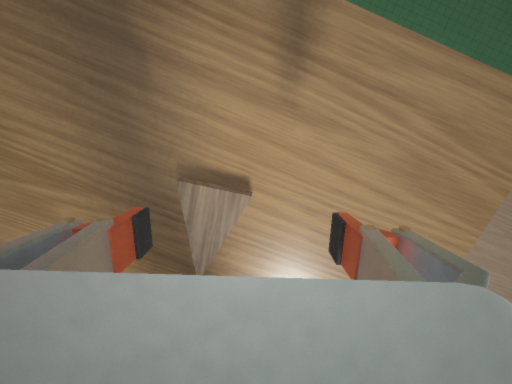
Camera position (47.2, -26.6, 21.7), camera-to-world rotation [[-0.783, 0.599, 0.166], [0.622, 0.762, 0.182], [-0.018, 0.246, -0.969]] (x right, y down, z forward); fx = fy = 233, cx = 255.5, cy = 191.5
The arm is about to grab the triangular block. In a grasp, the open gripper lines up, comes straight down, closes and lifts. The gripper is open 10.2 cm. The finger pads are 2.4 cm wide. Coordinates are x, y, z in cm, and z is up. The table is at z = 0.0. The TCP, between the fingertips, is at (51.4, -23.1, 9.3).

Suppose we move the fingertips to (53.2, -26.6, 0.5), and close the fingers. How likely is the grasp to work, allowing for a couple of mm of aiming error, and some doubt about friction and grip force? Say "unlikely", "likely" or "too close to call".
too close to call

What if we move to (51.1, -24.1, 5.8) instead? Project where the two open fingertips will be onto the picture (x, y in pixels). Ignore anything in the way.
(167, 194) and (310, 197)

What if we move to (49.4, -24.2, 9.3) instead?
(162, 191) and (349, 195)
